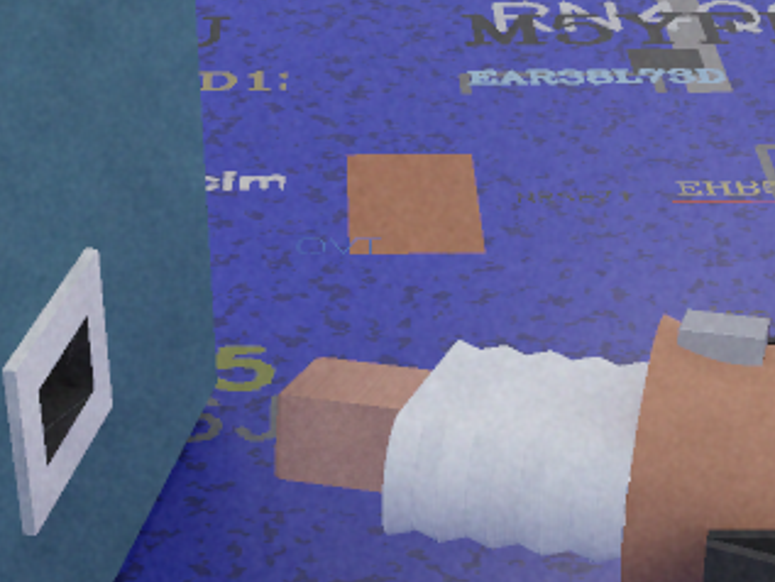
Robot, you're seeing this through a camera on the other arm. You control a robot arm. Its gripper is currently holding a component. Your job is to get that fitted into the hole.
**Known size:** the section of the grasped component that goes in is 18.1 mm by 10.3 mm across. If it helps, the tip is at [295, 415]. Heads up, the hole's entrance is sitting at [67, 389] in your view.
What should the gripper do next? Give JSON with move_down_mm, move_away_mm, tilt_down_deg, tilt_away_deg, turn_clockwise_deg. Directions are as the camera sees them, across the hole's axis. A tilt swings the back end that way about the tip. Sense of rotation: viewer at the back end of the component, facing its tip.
{"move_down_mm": -0.2, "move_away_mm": 0.0, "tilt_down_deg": -1, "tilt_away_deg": 1, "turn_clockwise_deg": -15}
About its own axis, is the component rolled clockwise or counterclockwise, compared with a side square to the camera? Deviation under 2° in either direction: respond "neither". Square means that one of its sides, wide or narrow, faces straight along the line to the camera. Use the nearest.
Counterclockwise
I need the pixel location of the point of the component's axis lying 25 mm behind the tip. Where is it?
[499, 441]
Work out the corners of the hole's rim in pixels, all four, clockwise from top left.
[87, 314], [94, 389], [47, 467], [38, 390]
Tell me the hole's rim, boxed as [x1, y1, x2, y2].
[38, 314, 94, 467]
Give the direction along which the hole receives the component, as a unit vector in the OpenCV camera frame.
[-0.98, -0.12, 0.14]
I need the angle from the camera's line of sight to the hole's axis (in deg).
72
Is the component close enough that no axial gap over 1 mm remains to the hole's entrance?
No
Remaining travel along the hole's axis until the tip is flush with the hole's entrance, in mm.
29 mm
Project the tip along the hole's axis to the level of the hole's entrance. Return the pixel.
[67, 391]
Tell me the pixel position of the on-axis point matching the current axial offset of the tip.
[295, 414]
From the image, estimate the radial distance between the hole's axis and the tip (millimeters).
0
